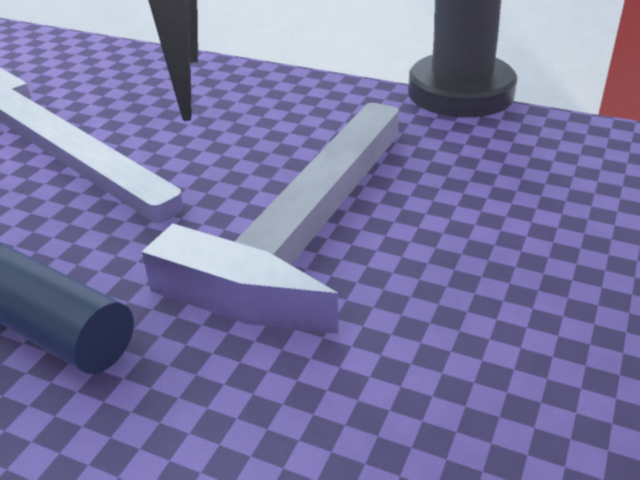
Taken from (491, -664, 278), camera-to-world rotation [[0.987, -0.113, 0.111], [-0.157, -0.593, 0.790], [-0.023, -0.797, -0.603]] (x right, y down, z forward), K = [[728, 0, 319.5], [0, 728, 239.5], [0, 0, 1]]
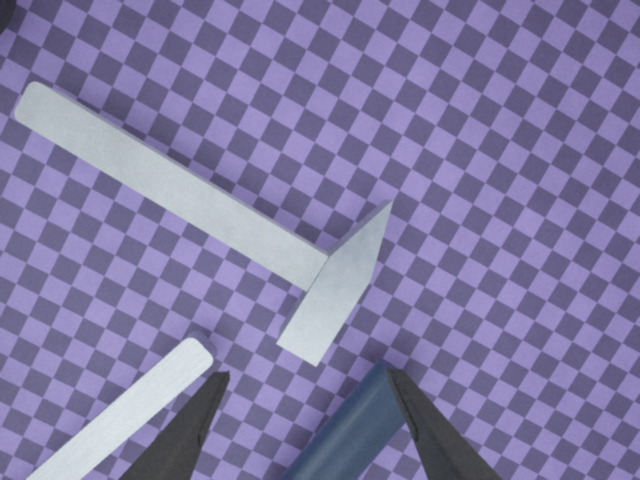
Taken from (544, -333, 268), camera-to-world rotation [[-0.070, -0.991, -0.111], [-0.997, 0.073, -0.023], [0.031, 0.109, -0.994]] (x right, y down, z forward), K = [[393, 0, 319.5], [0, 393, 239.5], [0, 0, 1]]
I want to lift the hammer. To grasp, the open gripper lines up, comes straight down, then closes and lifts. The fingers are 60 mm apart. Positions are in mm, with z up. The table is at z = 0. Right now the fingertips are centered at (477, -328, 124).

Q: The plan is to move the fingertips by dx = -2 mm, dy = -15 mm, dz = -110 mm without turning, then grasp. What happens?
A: It swings in the fingers, since they grip too far from its center of mass.

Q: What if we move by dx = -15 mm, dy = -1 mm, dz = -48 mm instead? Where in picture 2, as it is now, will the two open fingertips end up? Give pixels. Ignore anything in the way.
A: (254, 360) and (372, 358)

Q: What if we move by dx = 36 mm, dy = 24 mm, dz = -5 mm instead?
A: (160, 283) and (317, 282)

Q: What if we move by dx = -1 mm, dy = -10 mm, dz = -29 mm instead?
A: (265, 347) and (396, 345)

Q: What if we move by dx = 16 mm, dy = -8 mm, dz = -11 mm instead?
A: (251, 323) and (399, 322)

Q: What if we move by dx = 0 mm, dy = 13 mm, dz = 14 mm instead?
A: (183, 396) and (356, 393)

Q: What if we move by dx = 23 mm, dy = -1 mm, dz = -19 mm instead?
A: (236, 302) and (378, 301)

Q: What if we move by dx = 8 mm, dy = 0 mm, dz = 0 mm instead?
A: (227, 353) and (385, 351)

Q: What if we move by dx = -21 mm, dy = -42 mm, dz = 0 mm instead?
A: (342, 417) and (494, 414)
